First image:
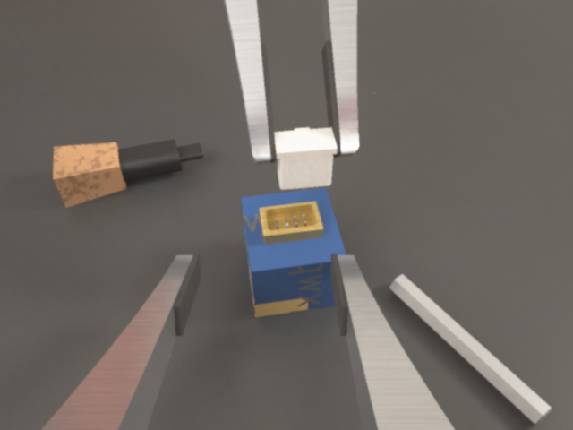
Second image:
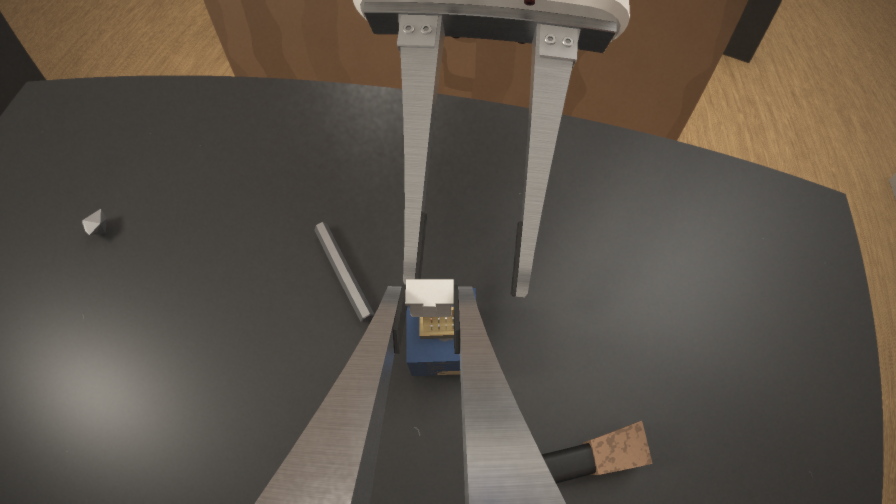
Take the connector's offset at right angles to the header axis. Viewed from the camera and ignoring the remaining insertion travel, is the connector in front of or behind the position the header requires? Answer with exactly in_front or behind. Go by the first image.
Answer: behind
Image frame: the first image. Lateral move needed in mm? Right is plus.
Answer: -3.9 mm
